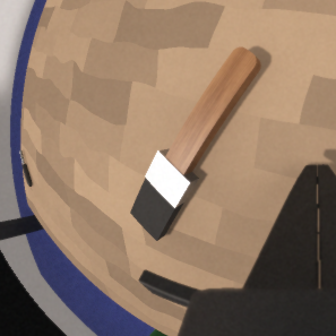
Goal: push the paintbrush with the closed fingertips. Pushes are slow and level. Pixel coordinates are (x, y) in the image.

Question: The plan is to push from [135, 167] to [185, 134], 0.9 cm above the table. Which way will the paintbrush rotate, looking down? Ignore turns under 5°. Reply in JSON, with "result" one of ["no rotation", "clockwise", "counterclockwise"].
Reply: {"result": "no rotation"}
